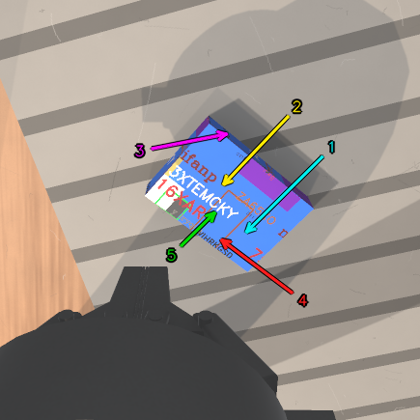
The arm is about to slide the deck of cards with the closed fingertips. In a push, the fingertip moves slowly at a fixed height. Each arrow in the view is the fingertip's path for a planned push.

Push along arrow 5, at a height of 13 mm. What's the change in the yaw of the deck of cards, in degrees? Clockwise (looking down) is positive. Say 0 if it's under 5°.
0
